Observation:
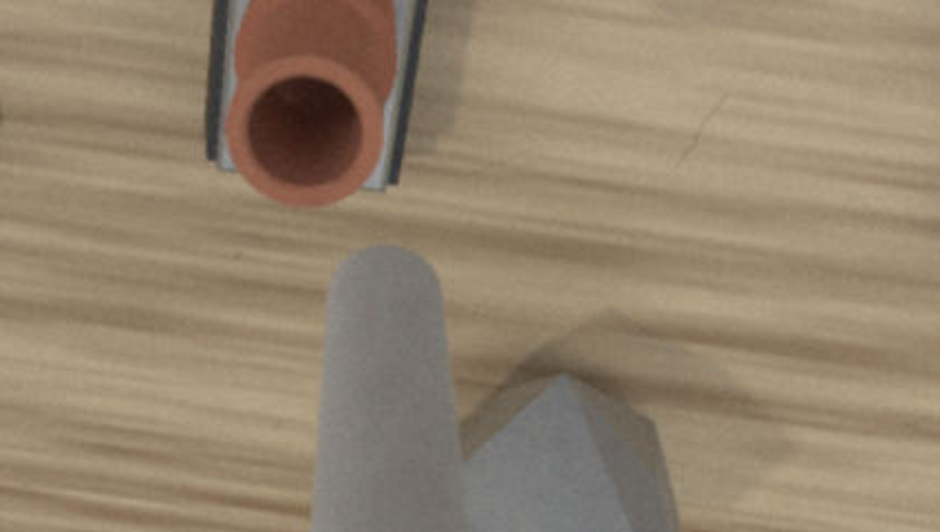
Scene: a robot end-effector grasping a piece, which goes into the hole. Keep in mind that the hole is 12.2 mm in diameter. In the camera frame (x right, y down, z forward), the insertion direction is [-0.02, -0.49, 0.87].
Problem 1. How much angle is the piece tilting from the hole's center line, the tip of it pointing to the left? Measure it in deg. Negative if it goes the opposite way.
0
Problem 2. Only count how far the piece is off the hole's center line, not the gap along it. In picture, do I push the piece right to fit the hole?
No
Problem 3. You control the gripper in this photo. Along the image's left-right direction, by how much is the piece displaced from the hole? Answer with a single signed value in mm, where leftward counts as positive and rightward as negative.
-9.1 mm
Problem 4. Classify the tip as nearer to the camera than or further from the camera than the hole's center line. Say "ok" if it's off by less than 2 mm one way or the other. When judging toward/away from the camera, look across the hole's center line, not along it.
further
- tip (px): (385, 297)
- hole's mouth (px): (304, 134)
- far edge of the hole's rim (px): (303, 188)
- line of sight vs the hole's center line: 19°
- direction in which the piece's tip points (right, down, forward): [-0.02, -0.49, 0.87]
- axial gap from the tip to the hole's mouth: 11.8 mm
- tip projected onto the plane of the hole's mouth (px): (384, 248)
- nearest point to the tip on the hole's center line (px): (298, 175)
